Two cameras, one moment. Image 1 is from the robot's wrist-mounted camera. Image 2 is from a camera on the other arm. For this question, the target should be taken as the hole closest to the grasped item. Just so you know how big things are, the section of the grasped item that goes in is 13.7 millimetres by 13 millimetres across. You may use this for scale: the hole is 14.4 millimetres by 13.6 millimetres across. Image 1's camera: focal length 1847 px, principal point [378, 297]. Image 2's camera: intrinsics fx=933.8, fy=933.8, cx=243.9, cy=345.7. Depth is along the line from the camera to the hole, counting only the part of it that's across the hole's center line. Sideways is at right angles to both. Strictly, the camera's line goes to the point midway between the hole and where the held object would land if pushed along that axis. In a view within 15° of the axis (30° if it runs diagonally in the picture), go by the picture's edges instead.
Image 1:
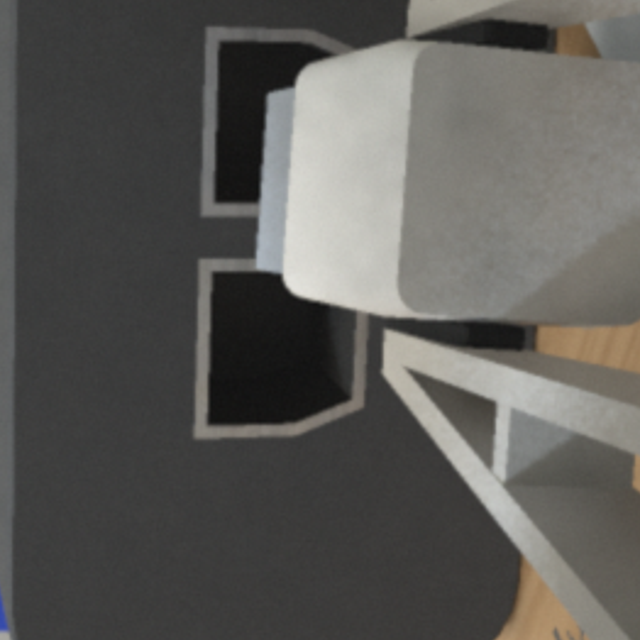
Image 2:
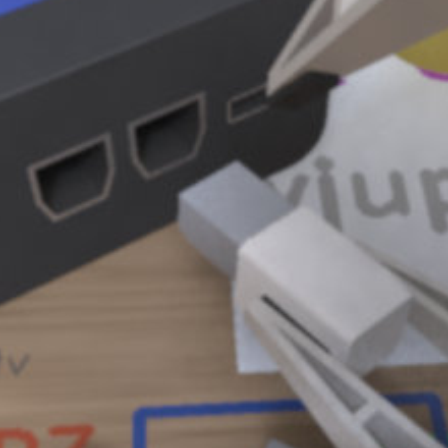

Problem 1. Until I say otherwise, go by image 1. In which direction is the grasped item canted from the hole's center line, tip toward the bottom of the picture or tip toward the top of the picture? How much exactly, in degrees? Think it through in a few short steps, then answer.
Tip at [340, 187]
30 mm back along its center line: [464, 187]
If it were straight, that would be at [459, 260]
The difference has a component of 65.8 px toward the top of the picture
At about 15.66 px/mm, that's 65.8 / 15.66 = 4.2 mm
Its tail end leans asin(4.2 / 30) = 8° that way, so its tip points toward the bottom of the picture
=> down, 8°
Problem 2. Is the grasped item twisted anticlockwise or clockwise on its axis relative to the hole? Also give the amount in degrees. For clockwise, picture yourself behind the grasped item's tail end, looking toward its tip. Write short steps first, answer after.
Across its tip, its midline runs from [334, 273] to [347, 100]
Matched to the hole, that would run from [340, 273] to [341, 100]
So it's rolled about 4° clockwise
=> clockwise, 4°
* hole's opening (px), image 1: [291, 123]
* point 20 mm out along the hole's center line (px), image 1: [350, 155]
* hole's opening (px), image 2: [168, 139]
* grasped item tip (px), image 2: [206, 202]
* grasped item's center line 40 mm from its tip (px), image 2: [364, 336]
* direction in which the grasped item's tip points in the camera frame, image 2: [-0.68, -0.62, 0.40]
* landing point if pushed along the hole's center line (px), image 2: [156, 144]
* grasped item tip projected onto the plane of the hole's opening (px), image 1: [289, 155]
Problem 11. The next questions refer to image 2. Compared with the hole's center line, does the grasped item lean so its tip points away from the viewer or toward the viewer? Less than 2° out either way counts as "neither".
toward
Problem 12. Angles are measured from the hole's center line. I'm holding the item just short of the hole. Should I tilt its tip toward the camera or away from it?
Away from the camera.
